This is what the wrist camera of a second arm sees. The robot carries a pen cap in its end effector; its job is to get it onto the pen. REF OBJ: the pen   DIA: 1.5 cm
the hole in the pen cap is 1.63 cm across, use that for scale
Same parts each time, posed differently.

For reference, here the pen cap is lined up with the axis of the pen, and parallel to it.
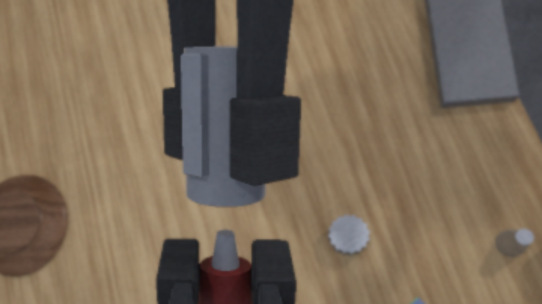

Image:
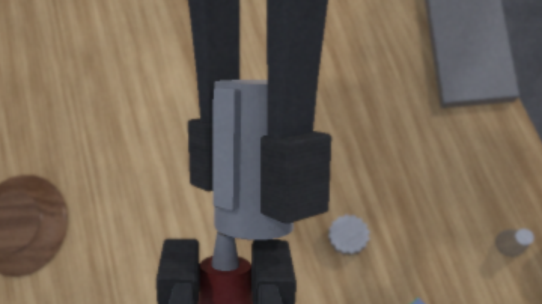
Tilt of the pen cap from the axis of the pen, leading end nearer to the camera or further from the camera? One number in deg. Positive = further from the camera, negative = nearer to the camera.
-2
